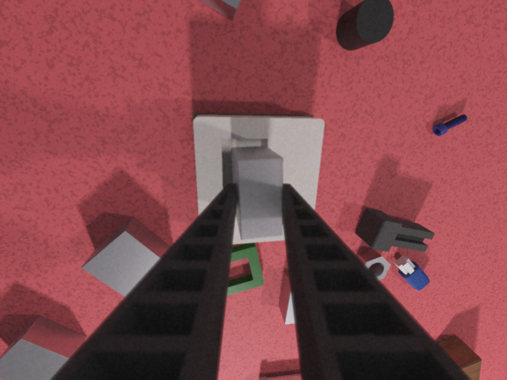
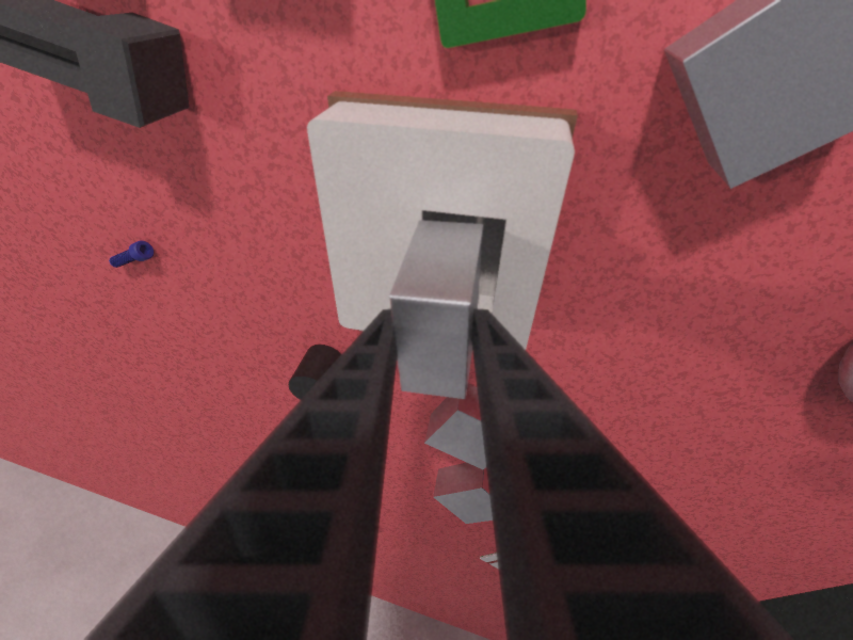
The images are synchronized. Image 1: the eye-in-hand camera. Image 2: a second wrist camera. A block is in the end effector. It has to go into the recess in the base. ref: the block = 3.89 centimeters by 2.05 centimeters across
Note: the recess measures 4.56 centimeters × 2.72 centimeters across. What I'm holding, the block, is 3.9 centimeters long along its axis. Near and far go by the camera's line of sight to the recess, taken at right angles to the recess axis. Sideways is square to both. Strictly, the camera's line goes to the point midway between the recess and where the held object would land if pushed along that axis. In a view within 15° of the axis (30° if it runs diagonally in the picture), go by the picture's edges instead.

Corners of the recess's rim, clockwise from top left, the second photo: [421, 209], [506, 219], [489, 327], [420, 317]
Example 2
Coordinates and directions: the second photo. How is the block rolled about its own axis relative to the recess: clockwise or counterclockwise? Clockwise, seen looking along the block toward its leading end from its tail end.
Counterclockwise
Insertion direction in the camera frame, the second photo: [0.19, -0.64, 0.75]
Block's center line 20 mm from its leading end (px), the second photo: [441, 308]
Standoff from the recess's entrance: 0.9 mm
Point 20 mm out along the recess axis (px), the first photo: [249, 186]
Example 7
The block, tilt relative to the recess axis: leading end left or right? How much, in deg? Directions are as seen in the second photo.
1.3° left
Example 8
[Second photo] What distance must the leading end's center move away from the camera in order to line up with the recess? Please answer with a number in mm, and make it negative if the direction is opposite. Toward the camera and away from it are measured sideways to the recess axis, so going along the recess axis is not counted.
0.8
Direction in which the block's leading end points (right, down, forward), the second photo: [0.17, -0.67, 0.73]
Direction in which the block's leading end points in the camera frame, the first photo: [-0.17, -0.30, 0.94]
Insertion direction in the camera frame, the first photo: [-0.19, -0.33, 0.92]
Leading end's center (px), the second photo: [450, 271]
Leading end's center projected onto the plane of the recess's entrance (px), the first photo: [249, 178]
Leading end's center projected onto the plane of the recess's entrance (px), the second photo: [451, 270]
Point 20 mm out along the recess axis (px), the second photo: [450, 309]
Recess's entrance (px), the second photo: [458, 274]
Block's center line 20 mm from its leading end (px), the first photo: [254, 188]
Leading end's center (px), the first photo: [249, 178]
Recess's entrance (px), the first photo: [244, 176]
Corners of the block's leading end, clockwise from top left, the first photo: [231, 147], [265, 145], [266, 206], [234, 209]
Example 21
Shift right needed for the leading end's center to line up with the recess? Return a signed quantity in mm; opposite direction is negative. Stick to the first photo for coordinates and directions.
-2.0
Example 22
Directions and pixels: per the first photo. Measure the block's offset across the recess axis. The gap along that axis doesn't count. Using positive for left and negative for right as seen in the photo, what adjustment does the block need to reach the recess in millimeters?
+2.0 mm
